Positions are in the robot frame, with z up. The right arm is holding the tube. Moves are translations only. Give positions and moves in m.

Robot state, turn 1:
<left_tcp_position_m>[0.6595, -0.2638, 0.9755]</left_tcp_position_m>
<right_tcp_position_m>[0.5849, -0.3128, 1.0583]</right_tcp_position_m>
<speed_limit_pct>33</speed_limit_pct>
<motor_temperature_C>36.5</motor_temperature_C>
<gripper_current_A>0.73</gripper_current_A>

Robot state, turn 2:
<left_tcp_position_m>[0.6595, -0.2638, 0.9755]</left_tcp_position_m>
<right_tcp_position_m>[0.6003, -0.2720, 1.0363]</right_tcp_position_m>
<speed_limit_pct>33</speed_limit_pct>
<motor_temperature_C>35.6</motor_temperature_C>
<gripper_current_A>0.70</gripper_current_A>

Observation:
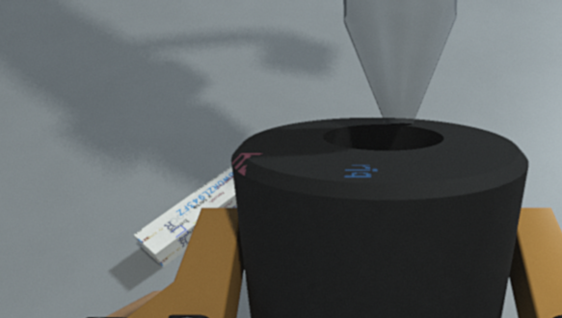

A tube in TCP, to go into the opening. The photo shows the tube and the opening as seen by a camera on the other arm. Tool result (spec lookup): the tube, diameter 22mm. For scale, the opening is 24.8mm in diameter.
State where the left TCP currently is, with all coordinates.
[0.6595, -0.2638, 0.9755]
